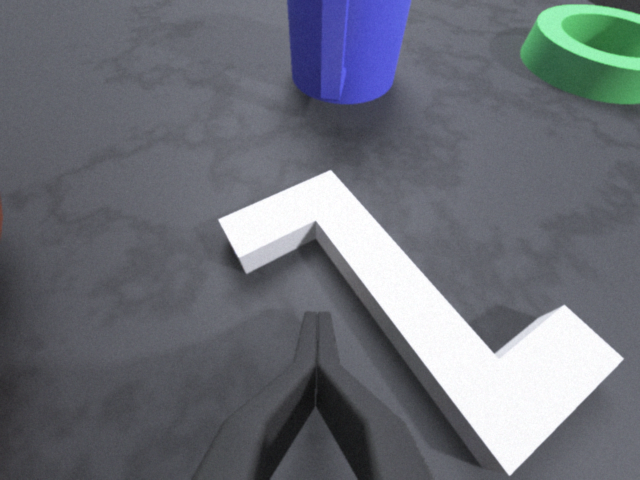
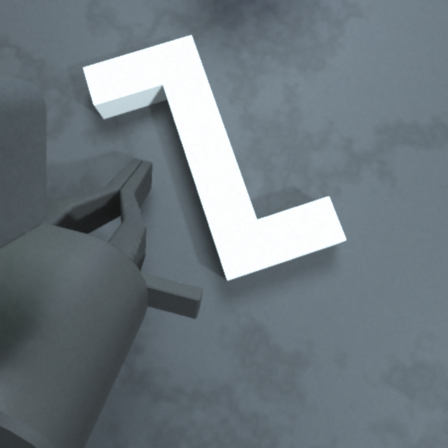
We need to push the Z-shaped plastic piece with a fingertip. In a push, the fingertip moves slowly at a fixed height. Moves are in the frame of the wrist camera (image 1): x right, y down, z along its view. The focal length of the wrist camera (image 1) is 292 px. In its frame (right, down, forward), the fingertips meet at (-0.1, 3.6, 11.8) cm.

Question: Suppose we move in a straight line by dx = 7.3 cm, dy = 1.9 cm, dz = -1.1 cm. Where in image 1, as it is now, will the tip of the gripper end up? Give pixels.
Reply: (517, 390)

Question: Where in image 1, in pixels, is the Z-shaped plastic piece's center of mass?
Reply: (390, 288)

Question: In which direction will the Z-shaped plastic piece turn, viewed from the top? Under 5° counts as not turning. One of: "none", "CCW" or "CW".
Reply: CCW
